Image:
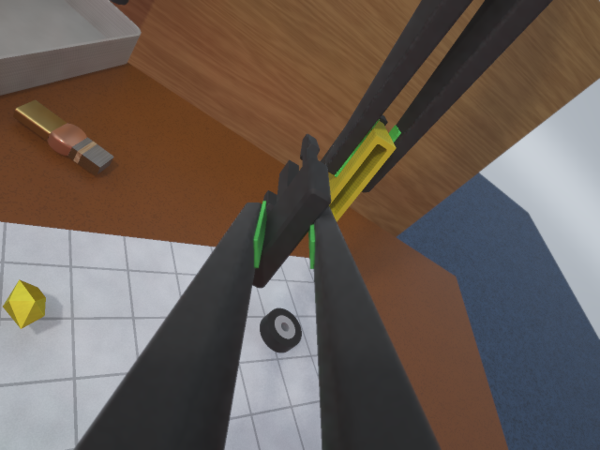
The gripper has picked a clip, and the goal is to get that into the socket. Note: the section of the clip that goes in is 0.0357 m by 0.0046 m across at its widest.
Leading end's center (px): (289, 169)
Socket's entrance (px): (355, 181)
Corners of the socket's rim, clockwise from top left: (377, 143), (387, 149), (334, 216), (324, 211)
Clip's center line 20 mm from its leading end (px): (287, 194)
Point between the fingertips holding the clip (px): (287, 213)
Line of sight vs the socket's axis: 28°
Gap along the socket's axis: 3.9 mm
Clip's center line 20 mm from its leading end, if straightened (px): (288, 193)
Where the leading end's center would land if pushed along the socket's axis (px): (289, 164)
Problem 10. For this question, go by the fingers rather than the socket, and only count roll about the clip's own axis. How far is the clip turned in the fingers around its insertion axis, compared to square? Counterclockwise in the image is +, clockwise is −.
-32°
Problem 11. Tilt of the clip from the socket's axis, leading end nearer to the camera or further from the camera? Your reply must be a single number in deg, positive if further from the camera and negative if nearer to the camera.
-1
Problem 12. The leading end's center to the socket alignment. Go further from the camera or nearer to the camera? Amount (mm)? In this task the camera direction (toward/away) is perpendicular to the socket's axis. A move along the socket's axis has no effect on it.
Further, 10.9 mm
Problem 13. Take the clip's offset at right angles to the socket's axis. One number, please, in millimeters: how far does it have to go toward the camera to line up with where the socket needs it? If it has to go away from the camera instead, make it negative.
-10.9 mm
